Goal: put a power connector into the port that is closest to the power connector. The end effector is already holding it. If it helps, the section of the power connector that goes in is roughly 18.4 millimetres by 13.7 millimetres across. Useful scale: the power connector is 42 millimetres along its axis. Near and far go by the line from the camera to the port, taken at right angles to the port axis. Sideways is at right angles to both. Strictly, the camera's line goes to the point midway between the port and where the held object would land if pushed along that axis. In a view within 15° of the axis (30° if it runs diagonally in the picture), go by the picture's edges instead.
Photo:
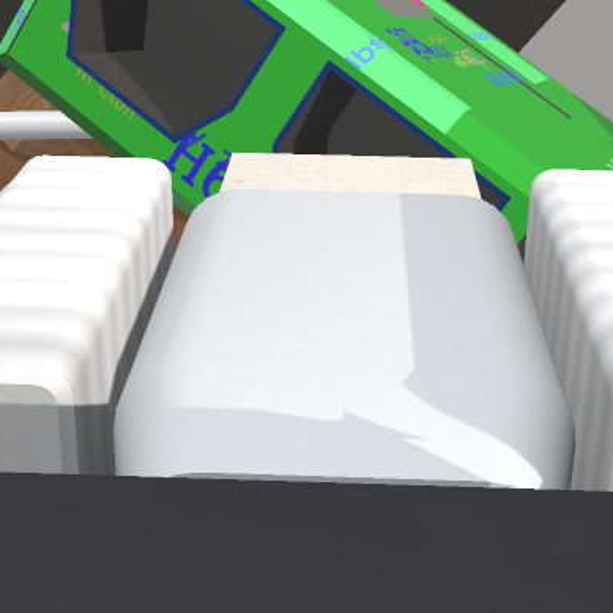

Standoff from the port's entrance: 11.5 mm
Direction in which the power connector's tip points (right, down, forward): [0.03, -0.35, 0.94]
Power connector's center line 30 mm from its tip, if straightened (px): (179, 337)
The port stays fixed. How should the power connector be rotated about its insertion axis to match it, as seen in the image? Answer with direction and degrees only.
clockwise 31.7 degrees
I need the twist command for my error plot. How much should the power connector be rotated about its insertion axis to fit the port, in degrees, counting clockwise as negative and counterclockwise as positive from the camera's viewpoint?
-31.7°
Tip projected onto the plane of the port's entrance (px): (388, 211)
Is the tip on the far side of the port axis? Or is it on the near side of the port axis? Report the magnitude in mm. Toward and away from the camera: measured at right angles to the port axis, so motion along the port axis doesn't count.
Near side, 0.9 mm
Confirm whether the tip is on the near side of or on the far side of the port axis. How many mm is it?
Near side, 0.9 mm
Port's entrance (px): (369, 196)
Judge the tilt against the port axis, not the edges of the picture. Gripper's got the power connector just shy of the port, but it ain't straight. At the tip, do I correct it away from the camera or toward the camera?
Toward
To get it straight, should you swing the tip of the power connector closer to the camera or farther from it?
closer
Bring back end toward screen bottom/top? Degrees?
Toward screen top, 19.8°
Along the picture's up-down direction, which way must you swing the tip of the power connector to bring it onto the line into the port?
Downward
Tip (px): (349, 234)
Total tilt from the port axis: 21.3°
